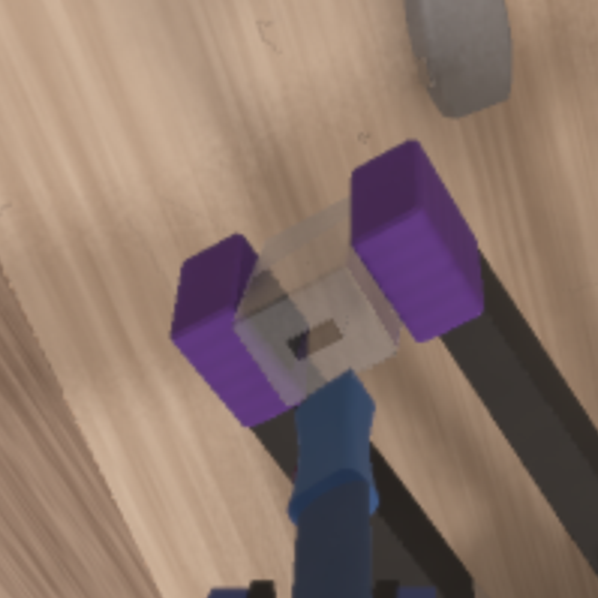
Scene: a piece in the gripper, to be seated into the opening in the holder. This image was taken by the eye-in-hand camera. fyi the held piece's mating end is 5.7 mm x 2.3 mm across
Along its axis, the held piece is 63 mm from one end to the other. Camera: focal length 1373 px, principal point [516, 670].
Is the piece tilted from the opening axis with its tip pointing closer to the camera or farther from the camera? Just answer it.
Farther
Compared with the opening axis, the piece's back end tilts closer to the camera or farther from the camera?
Closer
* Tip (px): [335, 389]
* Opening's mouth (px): [314, 339]
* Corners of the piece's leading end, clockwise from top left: [306, 395], [350, 366], [364, 384], [320, 412]
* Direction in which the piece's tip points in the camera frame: [-0.10, -0.58, 0.81]
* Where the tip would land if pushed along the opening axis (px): [345, 344]
